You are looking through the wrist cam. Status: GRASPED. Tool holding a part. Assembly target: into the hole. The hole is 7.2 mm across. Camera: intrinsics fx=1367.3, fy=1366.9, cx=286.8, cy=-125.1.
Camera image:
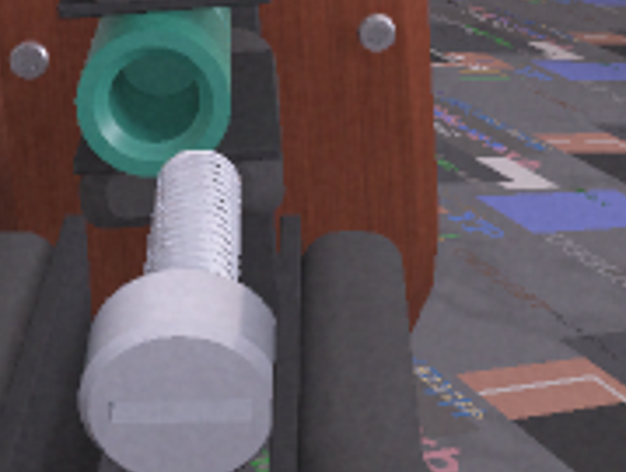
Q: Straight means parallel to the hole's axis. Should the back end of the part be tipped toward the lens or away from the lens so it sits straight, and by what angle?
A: Toward the lens, 11°
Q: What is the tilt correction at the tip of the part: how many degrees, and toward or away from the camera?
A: 11° away from the camera
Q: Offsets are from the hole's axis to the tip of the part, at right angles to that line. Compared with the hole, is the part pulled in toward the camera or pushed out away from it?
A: Pushed out
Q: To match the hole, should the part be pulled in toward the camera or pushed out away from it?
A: Pulled in
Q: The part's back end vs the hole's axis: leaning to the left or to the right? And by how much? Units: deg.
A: 0 deg
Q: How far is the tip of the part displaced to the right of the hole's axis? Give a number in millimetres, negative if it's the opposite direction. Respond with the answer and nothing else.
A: 4
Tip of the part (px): [198, 183]
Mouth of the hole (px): [153, 104]
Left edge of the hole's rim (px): [107, 99]
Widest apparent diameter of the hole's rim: 92 px
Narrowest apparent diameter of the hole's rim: 87 px
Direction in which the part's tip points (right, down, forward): [-0.02, -0.35, 0.94]
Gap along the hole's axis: 10 mm
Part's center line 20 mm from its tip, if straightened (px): [190, 325]
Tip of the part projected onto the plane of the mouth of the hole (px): [201, 131]
